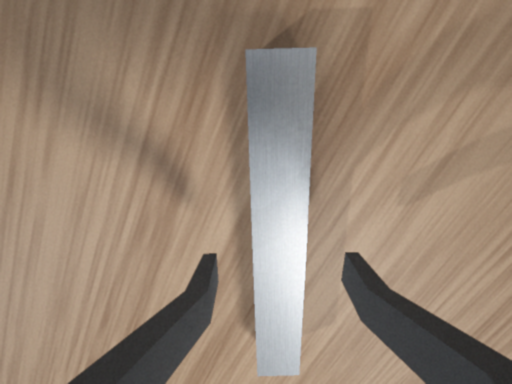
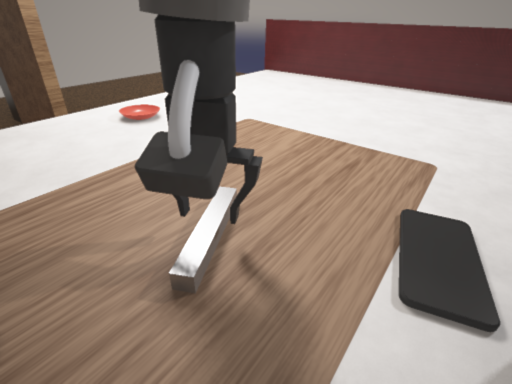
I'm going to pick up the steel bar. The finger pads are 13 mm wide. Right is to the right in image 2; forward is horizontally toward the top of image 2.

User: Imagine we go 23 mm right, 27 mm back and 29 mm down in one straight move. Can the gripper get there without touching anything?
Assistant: No
